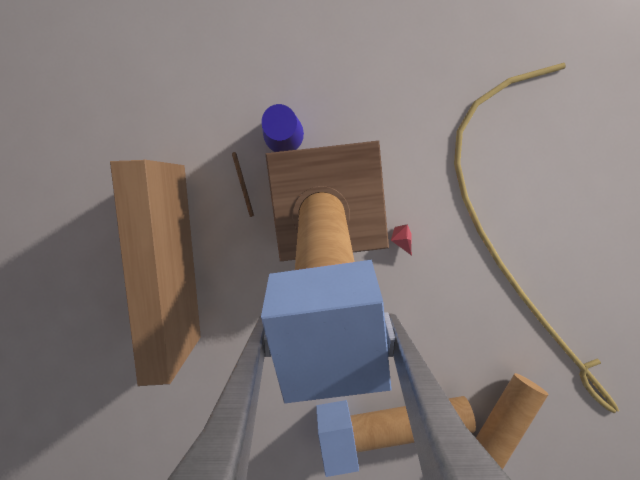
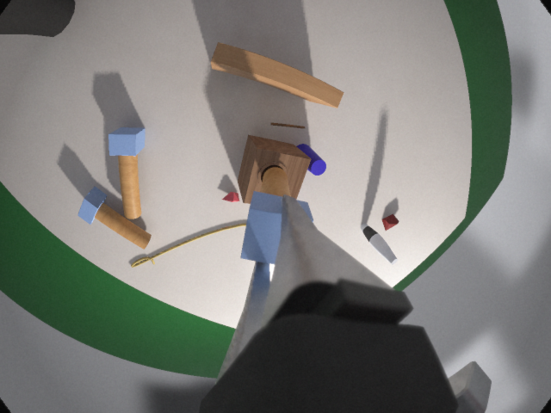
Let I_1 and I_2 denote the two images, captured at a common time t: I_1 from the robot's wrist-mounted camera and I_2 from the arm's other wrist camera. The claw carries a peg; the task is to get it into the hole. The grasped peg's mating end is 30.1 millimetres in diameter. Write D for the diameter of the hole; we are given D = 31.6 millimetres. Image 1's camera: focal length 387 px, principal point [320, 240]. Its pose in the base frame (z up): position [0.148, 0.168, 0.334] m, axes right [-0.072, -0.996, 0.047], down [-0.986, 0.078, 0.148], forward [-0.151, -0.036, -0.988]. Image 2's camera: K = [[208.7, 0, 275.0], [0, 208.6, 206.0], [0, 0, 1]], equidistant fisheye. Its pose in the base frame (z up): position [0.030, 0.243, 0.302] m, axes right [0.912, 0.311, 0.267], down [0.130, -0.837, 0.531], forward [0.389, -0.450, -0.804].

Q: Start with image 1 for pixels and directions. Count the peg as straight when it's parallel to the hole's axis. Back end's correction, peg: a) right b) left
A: a
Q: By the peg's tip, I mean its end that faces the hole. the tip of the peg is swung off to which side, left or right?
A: right
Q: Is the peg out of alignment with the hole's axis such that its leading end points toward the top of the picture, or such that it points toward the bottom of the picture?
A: Up
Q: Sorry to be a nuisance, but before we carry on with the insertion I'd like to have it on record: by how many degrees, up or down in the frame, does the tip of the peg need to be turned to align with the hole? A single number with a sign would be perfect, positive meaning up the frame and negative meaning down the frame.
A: -17°
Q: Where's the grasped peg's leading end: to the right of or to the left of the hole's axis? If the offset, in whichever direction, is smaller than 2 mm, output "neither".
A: neither
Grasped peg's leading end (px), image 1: [321, 214]
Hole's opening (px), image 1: [321, 215]
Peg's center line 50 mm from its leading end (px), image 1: [323, 248]
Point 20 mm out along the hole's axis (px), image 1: [322, 217]
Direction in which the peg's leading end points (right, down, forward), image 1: [-0.02, -0.44, 0.90]
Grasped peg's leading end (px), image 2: [275, 178]
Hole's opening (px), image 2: [273, 176]
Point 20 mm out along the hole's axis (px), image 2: [277, 183]
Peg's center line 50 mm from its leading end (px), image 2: [275, 193]
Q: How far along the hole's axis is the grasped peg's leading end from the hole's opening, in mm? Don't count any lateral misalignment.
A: Unclear from this far: about 0 to 20 mm. A closer look would settle it.
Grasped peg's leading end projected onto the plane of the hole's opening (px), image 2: [273, 176]
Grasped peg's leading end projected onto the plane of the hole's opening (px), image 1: [321, 213]
